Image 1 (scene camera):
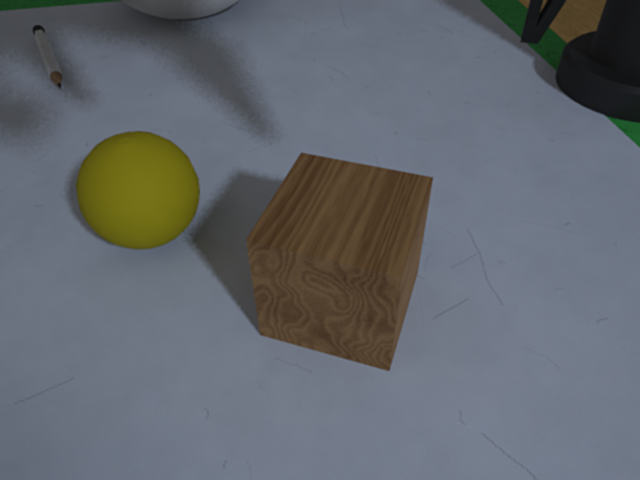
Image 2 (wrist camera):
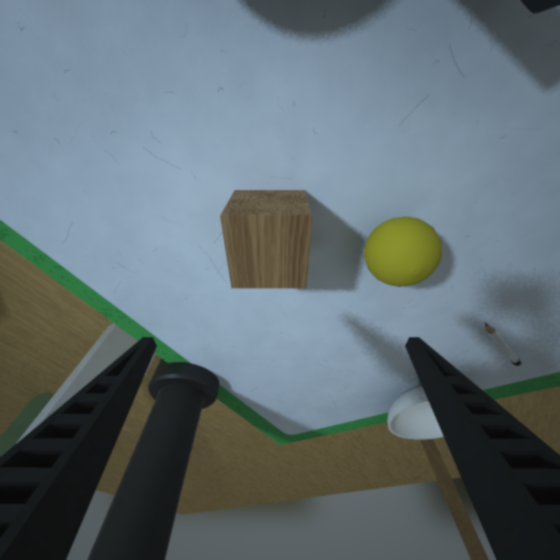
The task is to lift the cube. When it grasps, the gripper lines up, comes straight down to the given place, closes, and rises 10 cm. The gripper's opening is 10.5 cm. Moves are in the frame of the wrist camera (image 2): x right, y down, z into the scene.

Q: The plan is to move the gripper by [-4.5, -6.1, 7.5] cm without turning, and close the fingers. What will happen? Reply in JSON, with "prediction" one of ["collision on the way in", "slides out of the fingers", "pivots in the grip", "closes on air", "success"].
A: {"prediction": "collision on the way in"}

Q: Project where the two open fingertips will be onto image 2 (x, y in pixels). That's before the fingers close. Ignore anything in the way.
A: [147, 232] and [290, 232]
